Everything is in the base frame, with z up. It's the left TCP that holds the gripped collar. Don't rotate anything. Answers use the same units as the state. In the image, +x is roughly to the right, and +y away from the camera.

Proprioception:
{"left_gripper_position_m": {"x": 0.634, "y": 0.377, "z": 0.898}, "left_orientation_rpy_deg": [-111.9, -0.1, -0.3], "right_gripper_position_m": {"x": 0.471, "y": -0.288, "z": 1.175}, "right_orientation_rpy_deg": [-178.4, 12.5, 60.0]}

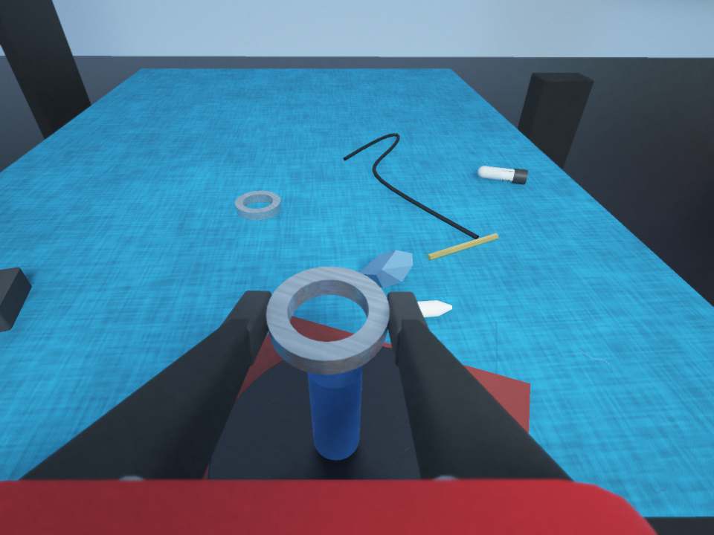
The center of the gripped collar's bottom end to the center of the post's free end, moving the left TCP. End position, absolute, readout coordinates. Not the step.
{"x": 0.636, "y": 0.373, "z": 0.884}

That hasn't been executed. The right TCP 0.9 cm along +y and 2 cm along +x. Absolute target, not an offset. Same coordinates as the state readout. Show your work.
Now at {"x": 0.471, "y": -0.288, "z": 1.175}
Move by {"x": 0.020, "y": 0.009, "z": 0.000}
x: 0.471 + 0.020 = 0.491
y: -0.288 + 0.009 = -0.279
z: 1.175 + 0.000 = 1.175
Final answer: {"x": 0.491, "y": -0.279, "z": 1.175}

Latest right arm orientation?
[-178.4, 12.5, 60.0]
